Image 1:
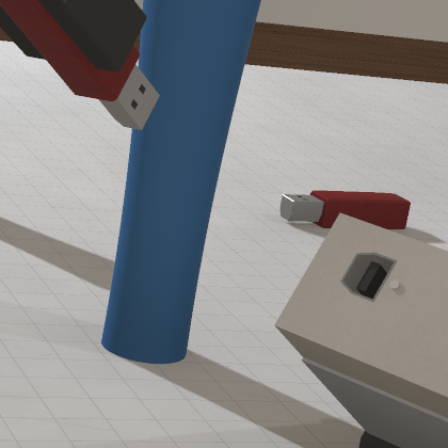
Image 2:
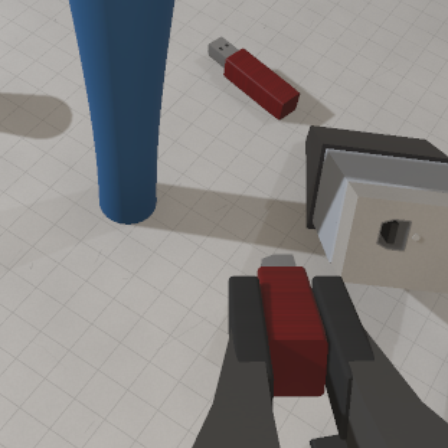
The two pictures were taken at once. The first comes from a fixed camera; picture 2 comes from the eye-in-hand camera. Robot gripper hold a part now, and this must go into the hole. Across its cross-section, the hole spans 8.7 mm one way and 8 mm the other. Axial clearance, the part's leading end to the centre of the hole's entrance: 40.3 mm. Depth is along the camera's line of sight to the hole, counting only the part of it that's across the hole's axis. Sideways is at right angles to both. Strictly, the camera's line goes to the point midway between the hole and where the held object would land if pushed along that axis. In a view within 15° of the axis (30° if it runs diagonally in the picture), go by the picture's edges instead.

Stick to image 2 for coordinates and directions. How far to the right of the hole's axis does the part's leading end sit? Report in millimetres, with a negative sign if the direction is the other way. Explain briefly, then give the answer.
Tip at x=276, y=269, hole at x=393, y=234
Gap along the axis ≈ 40.3 mm
Pushed straight in, it lands at x=264, y=214
Its miss has a component of 108.0 px to the left
Scale that way ≈ 3.49 px/mm
Offset = 108.0 / 3.49 = 30.9 mm
Final answer: -30.9
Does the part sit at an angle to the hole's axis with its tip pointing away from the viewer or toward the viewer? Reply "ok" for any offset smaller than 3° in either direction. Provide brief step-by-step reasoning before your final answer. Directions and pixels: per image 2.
If it were straight, the part would be seen about 24° from end-on
It's seen about 22° from end-on
Its tail end leans 24 - 22 = 2° toward the viewer, so its tip points away from the viewer
Final answer: ok
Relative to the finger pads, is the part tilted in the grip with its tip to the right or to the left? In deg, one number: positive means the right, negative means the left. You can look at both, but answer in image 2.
1
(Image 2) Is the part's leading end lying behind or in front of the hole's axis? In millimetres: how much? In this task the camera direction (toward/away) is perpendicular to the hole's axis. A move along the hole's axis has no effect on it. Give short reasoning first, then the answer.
Image 2: tip at x=276, y=269, hole at x=393, y=234
Image 1: tip at x=136, y=110, hole at x=366, y=274
Let g be the gap along the axis, d the offset away from image 2's camera, and s the offset to the right in image 2
s ≈ -30.9 mm
In image 2 it looks -8.5 mm out along the axis: 0.43 g + 0.89 d + 0.16 s = -8.5
In image 1 it looks 51.7 mm out along the axis: 0.56 g - 0.73 d - 0.39 s = 51.7
Solving: g = 40.2 mm, d = -23.4 mm
Final answer: 23.4 mm in front
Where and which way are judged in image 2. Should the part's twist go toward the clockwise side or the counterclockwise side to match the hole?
clockwise
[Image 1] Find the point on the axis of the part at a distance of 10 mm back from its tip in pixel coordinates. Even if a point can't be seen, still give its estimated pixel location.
x=112, y=81
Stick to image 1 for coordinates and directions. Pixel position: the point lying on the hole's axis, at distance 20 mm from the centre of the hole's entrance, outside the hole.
x=330, y=226
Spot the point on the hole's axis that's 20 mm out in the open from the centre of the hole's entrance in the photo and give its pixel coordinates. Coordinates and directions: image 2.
x=412, y=261
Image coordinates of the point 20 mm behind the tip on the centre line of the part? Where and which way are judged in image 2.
x=283, y=305
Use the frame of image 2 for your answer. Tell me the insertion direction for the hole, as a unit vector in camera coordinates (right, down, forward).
[-0.02, -0.42, 0.91]
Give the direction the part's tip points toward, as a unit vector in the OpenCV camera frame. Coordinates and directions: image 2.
[-0.01, -0.39, 0.92]
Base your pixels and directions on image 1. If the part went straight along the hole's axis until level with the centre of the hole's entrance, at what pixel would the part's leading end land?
x=221, y=211
